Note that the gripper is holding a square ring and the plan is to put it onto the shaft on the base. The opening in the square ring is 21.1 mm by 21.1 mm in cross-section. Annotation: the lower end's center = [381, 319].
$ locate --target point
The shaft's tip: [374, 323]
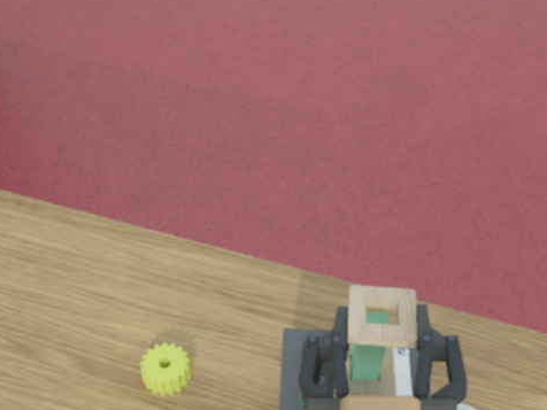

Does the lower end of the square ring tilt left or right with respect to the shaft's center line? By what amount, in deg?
Right, 3 degrees
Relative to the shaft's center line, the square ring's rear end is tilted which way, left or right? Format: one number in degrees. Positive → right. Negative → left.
-3
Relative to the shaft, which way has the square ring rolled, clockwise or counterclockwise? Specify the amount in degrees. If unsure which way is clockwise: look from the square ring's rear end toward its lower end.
Clockwise, 3 degrees
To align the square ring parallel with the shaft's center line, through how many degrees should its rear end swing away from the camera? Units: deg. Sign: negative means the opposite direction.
-4
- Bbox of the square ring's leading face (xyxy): [346, 293, 415, 348]
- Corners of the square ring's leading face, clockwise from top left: [348, 293], [413, 297], [415, 348], [346, 343]
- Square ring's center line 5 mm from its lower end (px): [381, 315]
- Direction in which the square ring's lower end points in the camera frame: [0.00, 0.69, 0.73]
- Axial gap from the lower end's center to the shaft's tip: 4 mm
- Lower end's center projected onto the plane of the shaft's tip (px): [380, 323]
